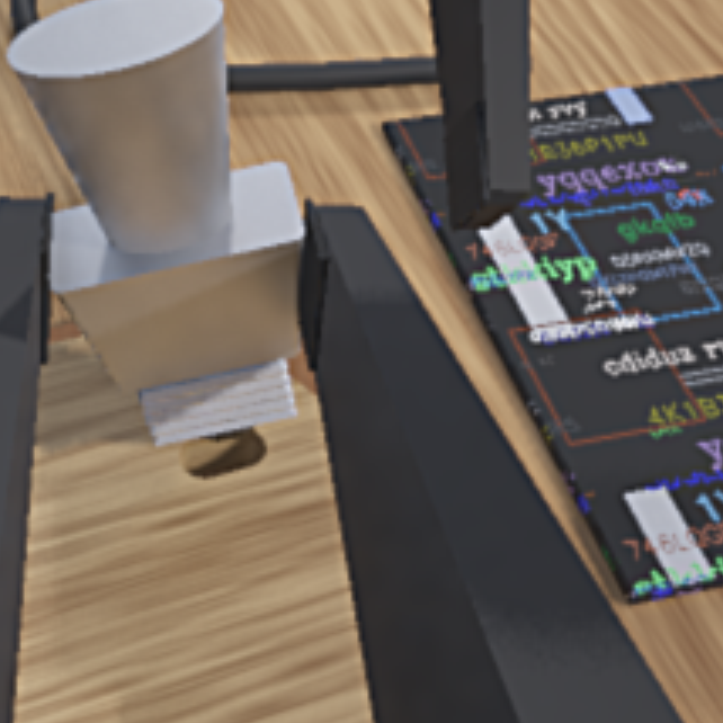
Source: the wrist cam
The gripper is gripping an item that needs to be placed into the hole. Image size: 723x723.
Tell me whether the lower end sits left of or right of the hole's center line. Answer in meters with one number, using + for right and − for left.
0.000
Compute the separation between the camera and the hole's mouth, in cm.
21.9 cm
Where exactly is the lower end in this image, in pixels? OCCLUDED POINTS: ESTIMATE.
(228, 429)
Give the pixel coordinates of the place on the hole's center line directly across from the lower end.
(227, 420)
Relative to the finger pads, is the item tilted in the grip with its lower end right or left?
Right
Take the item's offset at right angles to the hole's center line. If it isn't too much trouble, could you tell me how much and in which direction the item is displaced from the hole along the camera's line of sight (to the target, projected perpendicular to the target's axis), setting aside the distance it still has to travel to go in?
2 mm toward the camera
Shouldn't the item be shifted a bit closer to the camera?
No
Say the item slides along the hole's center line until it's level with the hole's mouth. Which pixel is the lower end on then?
(223, 461)
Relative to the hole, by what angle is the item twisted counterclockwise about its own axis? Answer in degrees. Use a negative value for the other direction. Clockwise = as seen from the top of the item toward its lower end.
-13
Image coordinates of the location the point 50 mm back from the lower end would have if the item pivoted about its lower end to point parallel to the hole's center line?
(262, 195)
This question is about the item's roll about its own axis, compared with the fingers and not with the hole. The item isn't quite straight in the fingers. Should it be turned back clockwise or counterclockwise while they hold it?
It should be turned back clockwise, 8 degrees.
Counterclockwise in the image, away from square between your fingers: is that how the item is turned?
Yes
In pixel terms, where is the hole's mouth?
(222, 452)
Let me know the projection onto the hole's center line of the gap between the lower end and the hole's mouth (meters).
0.008 m
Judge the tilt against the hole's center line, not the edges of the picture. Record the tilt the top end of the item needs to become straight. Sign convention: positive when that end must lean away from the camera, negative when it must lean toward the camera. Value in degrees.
8°
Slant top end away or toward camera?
away
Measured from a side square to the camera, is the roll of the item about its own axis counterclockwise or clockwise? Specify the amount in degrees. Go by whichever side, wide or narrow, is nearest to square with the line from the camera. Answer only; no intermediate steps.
Clockwise, 4°
